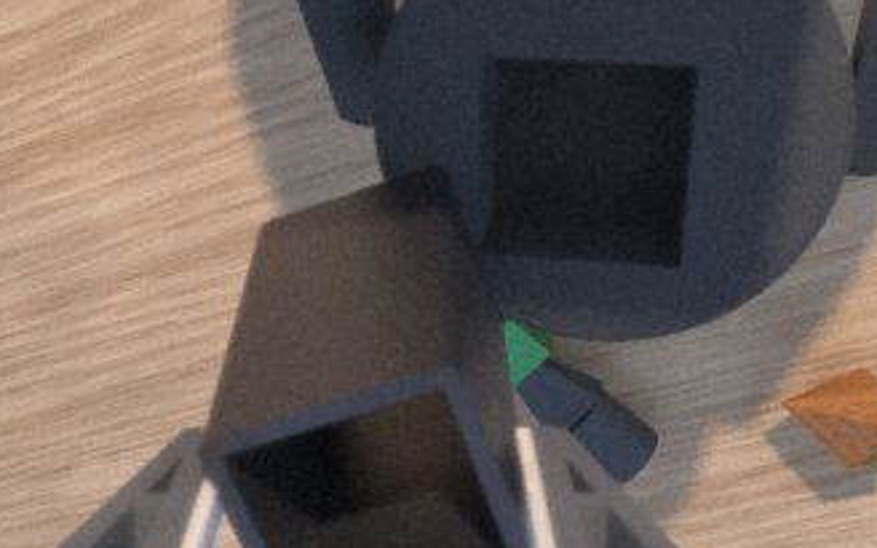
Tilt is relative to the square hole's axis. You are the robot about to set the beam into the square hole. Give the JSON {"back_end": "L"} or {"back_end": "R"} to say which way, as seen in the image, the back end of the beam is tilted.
{"back_end": "R"}
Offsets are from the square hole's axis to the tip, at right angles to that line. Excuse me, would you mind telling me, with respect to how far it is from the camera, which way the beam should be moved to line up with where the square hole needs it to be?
Nearer the camera
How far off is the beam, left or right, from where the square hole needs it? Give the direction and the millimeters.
21.9 mm left
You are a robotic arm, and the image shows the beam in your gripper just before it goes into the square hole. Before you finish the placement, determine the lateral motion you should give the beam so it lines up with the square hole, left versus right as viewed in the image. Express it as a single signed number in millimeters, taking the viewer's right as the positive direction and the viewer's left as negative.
+21.9 mm
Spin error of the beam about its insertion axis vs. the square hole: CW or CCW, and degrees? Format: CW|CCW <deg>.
CCW 20
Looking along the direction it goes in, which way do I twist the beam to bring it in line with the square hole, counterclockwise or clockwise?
Twist it 20° clockwise.
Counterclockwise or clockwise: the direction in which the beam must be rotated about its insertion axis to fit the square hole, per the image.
clockwise
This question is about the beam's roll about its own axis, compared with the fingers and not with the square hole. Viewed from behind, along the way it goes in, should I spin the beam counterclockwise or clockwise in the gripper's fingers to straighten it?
clockwise
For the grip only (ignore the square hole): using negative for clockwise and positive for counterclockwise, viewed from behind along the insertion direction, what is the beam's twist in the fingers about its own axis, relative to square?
20°
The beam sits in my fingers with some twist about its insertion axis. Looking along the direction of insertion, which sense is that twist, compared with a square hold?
Counterclockwise
